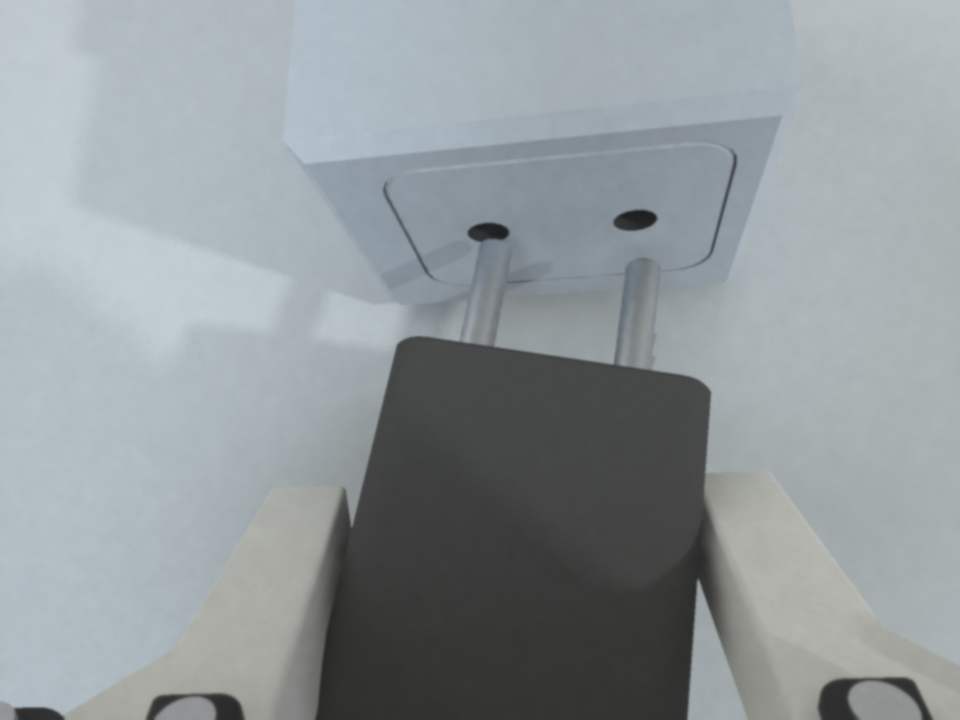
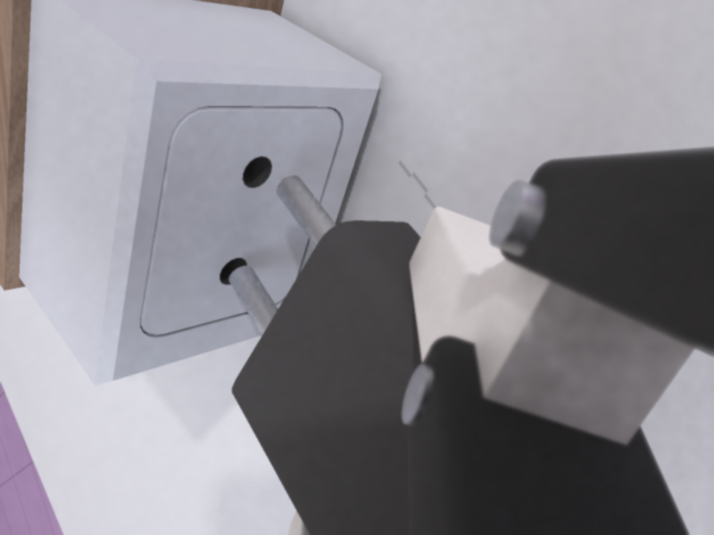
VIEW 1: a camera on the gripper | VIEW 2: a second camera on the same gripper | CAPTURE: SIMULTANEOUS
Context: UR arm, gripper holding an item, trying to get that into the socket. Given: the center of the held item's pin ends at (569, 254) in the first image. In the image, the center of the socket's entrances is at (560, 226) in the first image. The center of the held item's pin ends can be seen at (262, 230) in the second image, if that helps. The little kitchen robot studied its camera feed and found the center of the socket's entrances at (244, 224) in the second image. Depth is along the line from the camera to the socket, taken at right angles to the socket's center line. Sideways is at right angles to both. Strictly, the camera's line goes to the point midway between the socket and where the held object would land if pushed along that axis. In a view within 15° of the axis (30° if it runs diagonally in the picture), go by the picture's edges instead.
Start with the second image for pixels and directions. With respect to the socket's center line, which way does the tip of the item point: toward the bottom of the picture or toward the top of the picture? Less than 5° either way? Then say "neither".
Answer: up

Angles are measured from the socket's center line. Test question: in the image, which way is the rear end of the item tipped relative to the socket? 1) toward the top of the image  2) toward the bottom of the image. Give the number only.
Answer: 2

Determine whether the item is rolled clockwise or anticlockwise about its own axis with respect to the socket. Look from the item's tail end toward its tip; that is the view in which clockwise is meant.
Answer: clockwise

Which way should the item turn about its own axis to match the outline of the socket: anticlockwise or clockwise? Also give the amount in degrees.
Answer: anticlockwise, 6°

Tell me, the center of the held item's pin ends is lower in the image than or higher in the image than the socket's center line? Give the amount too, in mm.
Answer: higher, 1.1 mm

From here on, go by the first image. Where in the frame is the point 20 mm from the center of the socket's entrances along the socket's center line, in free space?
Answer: (567, 373)

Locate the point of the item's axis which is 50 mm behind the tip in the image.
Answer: (504, 665)

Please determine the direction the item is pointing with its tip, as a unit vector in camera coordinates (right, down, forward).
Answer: [0.18, -0.91, 0.38]

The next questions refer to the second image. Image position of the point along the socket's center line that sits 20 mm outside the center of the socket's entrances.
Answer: (321, 292)

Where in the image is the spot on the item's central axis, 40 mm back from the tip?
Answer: (402, 435)

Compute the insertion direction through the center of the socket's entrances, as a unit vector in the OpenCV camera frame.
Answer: [-0.66, -0.54, 0.52]

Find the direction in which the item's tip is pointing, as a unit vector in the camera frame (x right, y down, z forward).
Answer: [-0.53, -0.69, 0.49]

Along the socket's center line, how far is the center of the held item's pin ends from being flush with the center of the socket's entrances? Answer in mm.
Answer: 3.8 mm

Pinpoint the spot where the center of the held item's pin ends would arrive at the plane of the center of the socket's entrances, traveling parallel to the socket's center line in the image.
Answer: (248, 218)

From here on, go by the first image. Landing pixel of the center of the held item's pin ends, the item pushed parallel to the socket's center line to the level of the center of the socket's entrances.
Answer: (568, 228)
